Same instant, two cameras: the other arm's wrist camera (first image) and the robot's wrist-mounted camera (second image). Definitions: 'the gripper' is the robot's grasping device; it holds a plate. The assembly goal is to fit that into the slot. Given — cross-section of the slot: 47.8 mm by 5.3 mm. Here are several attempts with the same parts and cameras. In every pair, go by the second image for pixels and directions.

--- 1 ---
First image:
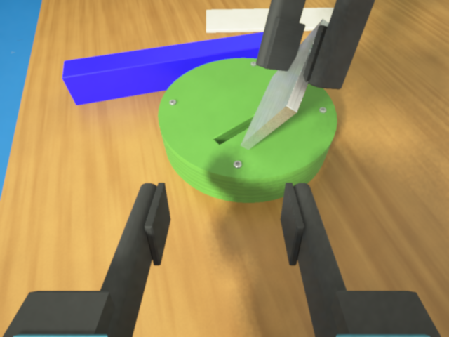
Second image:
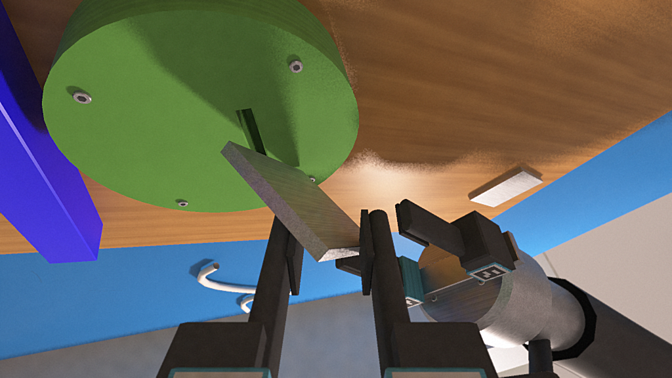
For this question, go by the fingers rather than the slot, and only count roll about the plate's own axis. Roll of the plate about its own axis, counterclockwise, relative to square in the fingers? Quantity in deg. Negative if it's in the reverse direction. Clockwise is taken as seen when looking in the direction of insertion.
+31

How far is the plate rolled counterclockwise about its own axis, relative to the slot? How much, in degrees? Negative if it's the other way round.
+31

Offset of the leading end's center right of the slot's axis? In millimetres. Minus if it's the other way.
+3.2

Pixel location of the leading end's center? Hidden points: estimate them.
(268, 162)

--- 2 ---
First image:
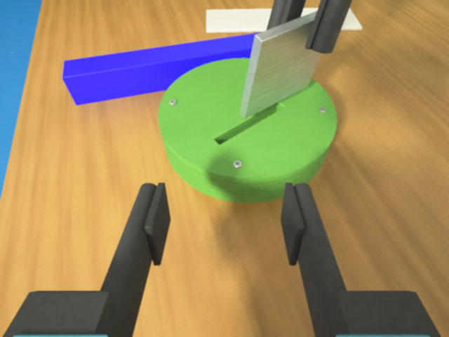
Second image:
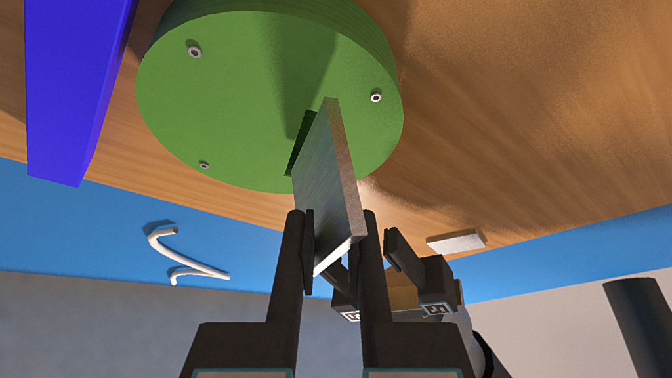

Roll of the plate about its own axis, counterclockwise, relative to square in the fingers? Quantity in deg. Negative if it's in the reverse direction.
-21

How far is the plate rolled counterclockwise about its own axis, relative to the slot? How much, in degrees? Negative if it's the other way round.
-2

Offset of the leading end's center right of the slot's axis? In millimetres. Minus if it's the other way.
+4.4

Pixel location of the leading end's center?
(310, 140)

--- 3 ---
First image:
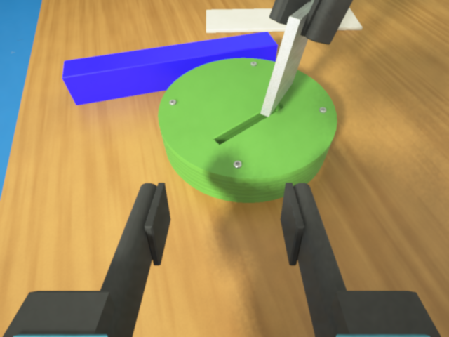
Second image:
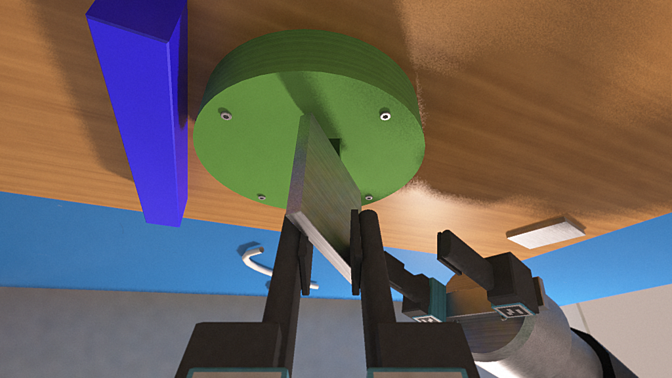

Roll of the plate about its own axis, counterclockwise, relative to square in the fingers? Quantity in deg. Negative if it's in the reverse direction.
+26

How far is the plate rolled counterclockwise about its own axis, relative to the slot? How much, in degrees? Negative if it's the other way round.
+26

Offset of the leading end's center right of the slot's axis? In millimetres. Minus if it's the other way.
-0.2

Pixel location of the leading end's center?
(333, 157)

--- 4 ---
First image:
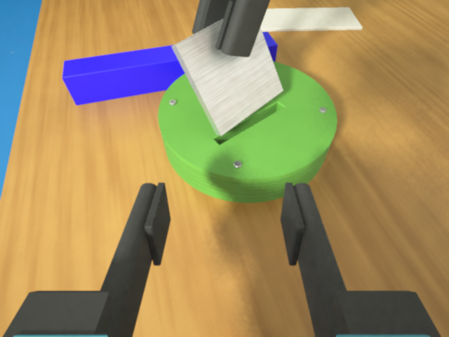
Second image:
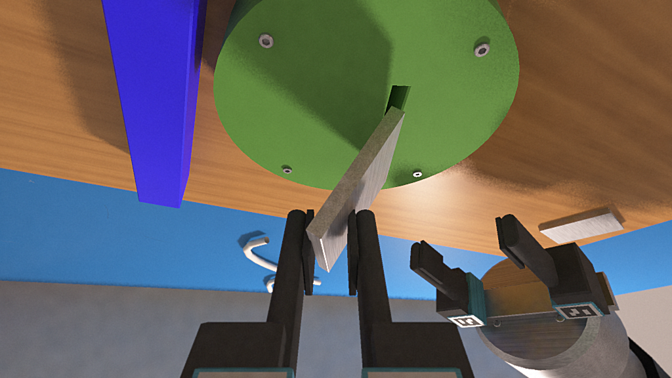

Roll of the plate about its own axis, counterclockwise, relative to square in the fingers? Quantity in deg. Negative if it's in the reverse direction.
+2

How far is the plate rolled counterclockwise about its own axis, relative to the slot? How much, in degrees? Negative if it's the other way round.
+3

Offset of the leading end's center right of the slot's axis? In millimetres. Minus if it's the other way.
+0.2

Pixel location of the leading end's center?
(388, 150)
